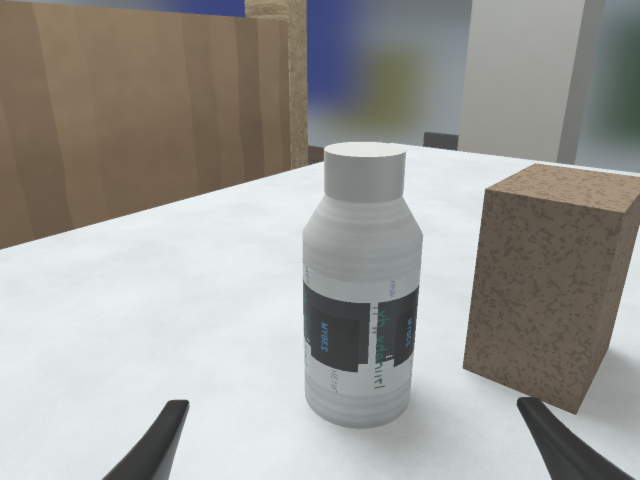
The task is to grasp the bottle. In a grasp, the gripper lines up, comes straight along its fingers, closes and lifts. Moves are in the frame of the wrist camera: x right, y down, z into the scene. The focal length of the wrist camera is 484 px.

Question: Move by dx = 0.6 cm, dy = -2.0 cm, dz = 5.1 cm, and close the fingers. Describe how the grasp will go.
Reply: It's held firmly, and lifts cleanly.
